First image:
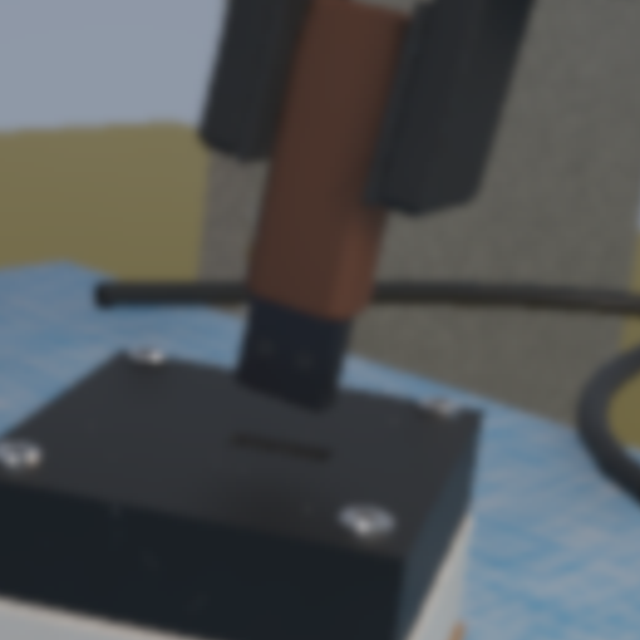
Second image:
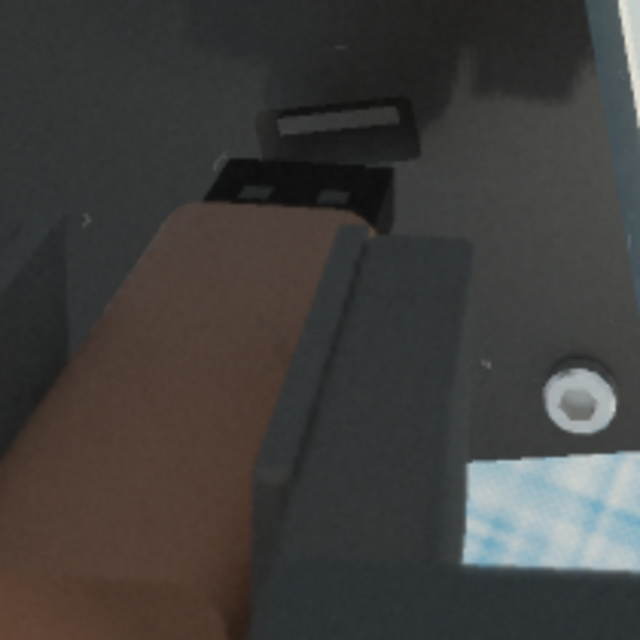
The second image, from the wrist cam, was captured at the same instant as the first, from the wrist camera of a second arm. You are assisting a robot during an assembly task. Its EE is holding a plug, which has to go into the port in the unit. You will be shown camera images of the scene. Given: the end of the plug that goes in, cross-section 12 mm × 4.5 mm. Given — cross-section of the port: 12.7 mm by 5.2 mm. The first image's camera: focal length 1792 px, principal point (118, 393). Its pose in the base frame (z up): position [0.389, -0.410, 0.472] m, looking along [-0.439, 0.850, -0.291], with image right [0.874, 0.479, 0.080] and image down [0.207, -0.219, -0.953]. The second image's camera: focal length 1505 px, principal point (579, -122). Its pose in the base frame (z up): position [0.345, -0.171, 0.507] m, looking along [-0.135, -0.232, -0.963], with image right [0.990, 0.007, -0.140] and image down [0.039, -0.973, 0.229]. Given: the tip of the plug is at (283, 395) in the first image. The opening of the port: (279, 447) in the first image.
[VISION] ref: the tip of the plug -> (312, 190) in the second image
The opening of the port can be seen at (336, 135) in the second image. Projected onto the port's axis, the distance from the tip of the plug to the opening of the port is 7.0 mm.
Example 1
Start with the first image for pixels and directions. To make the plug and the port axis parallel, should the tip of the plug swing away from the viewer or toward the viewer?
toward

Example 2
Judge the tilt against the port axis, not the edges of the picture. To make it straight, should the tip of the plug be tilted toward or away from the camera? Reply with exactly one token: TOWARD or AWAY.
TOWARD

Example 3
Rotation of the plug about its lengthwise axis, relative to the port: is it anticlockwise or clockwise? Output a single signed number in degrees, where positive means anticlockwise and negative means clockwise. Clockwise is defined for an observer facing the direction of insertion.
-12.0

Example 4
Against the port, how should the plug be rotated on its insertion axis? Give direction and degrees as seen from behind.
Anticlockwise 12.0°

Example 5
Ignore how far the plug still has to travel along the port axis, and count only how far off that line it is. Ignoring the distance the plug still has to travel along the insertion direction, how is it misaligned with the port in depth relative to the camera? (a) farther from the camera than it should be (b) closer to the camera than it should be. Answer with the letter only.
b

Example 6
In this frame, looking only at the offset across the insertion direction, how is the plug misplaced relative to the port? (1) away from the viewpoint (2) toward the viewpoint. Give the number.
2

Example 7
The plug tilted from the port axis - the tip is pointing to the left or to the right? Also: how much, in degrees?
5.8° left

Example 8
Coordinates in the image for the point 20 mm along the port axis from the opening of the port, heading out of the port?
(297, 287)

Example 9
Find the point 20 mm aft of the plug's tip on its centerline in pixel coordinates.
(318, 235)

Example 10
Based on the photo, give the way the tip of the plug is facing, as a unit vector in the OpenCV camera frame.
[-0.18, 0.93, 0.33]

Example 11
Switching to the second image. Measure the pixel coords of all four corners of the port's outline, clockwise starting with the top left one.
(251, 112), (410, 95), (423, 159), (265, 175)

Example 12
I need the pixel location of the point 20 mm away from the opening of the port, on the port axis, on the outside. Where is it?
(243, 260)

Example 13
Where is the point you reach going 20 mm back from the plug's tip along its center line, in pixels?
(240, 333)

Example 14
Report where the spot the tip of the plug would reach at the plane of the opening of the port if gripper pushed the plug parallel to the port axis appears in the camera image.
(340, 150)

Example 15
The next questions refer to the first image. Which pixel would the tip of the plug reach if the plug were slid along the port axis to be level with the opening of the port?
(277, 450)

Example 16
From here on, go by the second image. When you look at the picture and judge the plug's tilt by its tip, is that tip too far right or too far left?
The tip is too far left.

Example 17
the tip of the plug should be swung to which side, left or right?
right
